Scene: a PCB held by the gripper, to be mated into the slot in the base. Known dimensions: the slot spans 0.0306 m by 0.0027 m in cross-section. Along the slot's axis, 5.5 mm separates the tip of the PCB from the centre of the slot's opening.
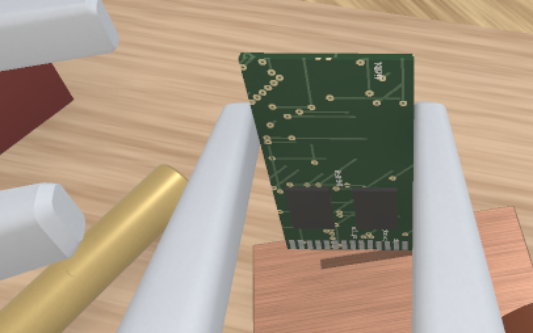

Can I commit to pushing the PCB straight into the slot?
Not yet. Roll the PCB 10 degrees counterclockwise, as seen from its rear end. Move the PCB 7 mm right. Then push it straight in.

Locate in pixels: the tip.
(350, 247)

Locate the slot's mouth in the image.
(383, 254)

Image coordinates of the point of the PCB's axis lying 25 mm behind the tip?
(342, 180)

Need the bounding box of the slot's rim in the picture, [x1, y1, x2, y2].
[320, 240, 446, 269]

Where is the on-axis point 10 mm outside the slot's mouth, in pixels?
(381, 232)

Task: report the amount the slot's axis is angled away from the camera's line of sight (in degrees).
31

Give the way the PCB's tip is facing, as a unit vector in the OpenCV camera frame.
[0.00, 0.67, 0.74]

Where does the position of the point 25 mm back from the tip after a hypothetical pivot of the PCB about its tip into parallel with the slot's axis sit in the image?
(339, 183)

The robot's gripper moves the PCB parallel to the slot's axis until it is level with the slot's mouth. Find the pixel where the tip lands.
(352, 259)

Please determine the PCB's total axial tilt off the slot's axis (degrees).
3
